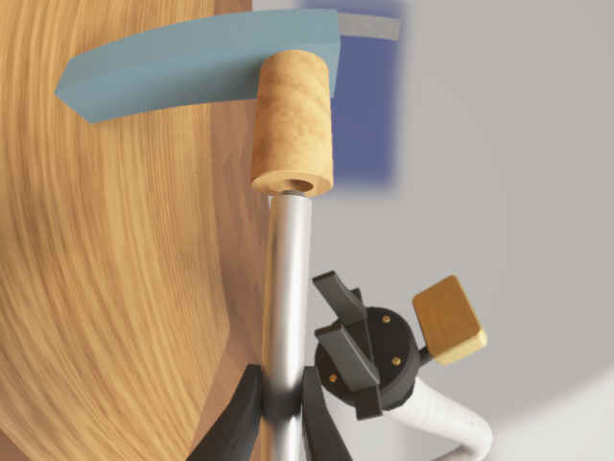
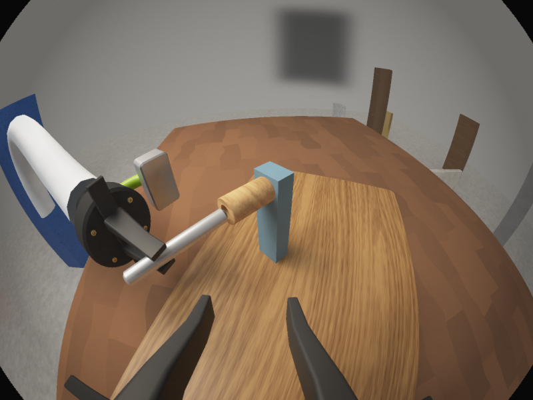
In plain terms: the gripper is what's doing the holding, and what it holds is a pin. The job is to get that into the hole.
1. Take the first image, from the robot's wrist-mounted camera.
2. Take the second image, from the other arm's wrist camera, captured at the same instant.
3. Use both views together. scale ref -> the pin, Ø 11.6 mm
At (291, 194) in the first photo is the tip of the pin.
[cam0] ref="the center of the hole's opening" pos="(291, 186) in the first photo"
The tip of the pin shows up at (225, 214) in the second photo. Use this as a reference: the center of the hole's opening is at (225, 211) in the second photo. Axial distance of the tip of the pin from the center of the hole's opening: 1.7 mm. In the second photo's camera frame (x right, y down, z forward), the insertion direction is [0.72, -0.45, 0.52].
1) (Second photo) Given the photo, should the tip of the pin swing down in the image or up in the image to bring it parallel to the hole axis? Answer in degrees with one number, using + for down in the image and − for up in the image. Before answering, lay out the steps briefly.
Tip at (225, 214)
50 mm back along its center line: (168, 251)
If it were straight, that would be at (166, 248)
The difference has a component of 3.2 px down in the image
At about 1.48 px/mm, that's 3.2 / 1.48 = 2.2 mm
Its rear end leans asin(2.2 / 50) = 3° that way, so its tip points up in the image
Final answer: 3

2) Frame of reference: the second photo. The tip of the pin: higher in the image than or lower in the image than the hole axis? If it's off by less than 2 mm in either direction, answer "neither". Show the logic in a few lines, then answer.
Tip at (225, 214), hole at (225, 211)
Gap along the axis ≈ 1.7 mm
Pushed straight in, it lands at (226, 213)
Its miss has a component of 1.5 px down in the image
Scale that way ≈ 1.33 px/mm
Offset = 1.5 / 1.33 = 1.1 mm
Final answer: neither

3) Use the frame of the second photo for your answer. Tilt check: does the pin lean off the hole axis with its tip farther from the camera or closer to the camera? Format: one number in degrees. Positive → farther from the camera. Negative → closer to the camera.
-1

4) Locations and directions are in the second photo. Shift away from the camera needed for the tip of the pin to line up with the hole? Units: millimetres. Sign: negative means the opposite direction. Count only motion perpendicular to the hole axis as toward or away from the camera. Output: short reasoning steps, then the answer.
The second photo: tip at (225, 214), hole at (225, 211)
The first photo: tip at (291, 194), hole at (291, 186)
Let g be the gap along the axis, d the offset away from the second photo's camera, and s the offset downward in the second photo
s ≈ 1.1 mm
In the second photo it looks 1.2 mm out along the axis: 0.94 g + 0.34 d = 1.2
In the first photo it looks 0.1 mm across the axis (right is positive): -0.74 d - 0.68 s = 0.1
Solving: g = 1.7 mm, d = -1.1 mm
Final answer: 1.1
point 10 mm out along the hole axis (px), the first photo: (291, 221)
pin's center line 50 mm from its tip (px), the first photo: (282, 369)
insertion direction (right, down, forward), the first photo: [0.00, -0.99, 0.17]
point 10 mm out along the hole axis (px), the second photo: (214, 218)
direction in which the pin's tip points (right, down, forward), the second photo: [0.71, -0.49, 0.50]
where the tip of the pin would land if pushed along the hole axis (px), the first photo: (291, 188)

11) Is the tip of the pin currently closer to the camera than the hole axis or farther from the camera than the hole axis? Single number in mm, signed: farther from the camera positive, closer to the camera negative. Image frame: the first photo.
1.6

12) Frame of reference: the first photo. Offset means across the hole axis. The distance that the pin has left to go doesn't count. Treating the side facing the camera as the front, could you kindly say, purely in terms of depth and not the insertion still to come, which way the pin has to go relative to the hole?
Toward the front
